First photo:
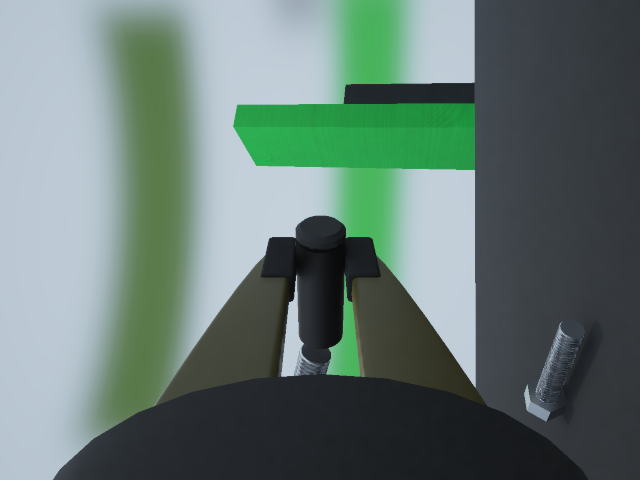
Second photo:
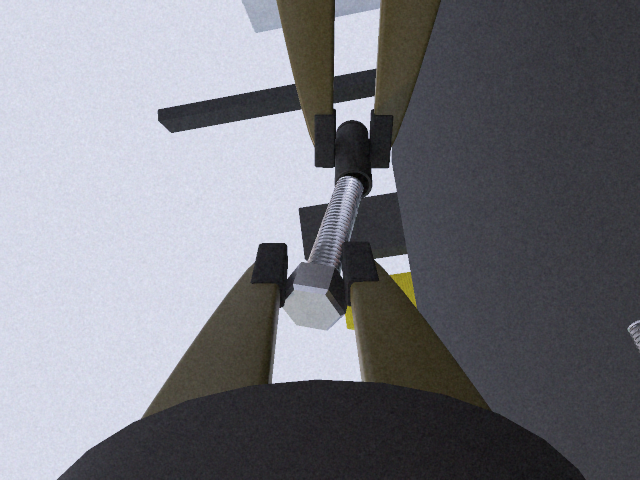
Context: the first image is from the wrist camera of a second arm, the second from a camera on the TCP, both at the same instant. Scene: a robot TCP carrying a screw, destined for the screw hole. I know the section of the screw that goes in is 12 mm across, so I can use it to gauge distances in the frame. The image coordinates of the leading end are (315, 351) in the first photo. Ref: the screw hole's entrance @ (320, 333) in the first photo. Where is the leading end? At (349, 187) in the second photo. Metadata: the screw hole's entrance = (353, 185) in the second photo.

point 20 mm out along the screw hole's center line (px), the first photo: (320, 372)
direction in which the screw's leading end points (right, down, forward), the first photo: [0.19, -0.83, -0.52]
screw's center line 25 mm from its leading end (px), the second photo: (337, 224)
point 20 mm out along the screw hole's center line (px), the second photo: (354, 214)
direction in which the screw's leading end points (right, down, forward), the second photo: [0.22, -0.63, 0.75]
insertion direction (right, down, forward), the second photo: [0.03, -0.64, 0.77]
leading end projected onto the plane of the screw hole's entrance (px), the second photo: (349, 179)
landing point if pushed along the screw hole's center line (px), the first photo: (315, 339)

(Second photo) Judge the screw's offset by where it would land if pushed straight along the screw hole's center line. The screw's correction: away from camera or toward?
Away from the camera.

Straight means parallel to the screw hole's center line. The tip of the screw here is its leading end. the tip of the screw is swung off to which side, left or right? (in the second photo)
right

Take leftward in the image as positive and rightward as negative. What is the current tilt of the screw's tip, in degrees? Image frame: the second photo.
-11°
